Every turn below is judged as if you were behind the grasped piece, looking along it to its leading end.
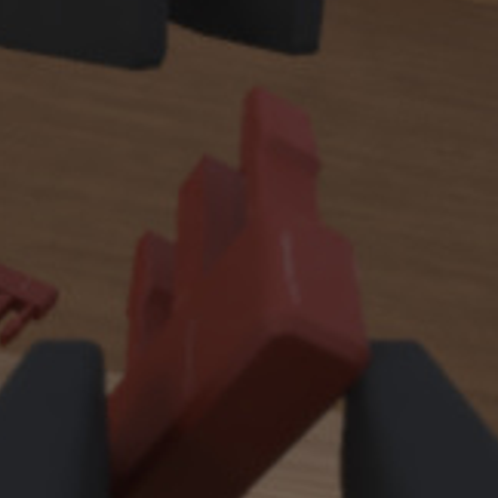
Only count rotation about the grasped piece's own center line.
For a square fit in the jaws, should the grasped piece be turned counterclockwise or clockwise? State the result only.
Counterclockwise

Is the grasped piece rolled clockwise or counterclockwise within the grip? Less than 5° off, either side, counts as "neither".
Clockwise

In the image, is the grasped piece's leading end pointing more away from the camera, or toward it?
Away
